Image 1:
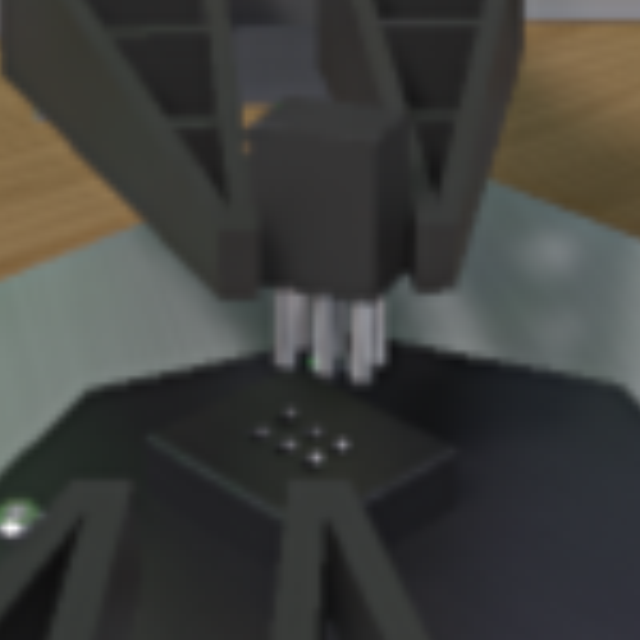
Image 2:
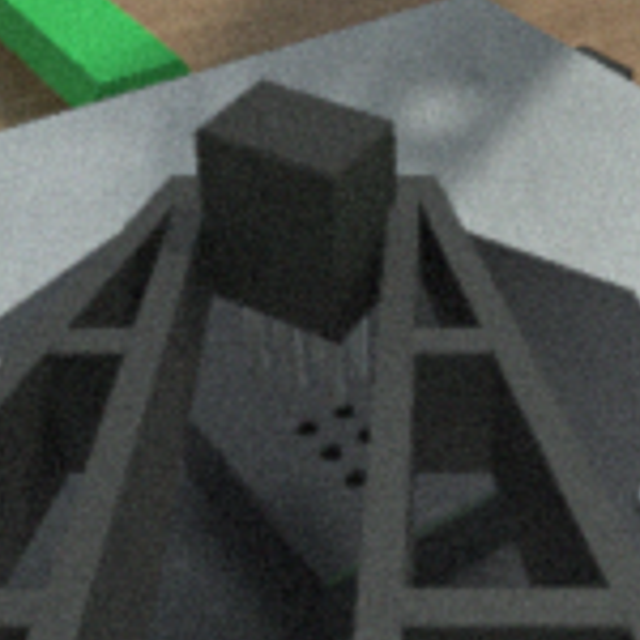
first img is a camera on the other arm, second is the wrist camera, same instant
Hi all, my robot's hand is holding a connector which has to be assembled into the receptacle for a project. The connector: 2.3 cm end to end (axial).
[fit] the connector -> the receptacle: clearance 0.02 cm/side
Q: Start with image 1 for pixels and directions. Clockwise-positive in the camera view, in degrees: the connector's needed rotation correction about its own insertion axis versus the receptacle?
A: 24°
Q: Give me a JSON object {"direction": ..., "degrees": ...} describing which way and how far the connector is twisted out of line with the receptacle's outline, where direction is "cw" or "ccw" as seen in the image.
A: {"direction": "ccw", "degrees": 24}
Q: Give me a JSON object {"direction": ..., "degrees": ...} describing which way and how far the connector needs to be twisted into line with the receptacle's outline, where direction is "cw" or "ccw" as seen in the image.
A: {"direction": "cw", "degrees": 24}
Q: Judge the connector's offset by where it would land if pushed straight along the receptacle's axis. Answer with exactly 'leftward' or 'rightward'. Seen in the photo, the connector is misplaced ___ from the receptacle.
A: rightward
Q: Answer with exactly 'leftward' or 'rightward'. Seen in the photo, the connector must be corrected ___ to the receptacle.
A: leftward
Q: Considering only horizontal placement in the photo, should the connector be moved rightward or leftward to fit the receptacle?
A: It should be moved leftward.
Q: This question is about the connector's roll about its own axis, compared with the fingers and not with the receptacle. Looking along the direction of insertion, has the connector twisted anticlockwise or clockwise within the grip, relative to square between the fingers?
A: clockwise
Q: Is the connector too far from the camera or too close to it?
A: Too far from the camera, by 1 mm.
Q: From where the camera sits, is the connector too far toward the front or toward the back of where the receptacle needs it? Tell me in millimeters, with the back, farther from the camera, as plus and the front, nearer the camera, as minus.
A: +1 mm
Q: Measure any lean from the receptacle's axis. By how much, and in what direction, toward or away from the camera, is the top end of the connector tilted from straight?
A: 3° away from the camera
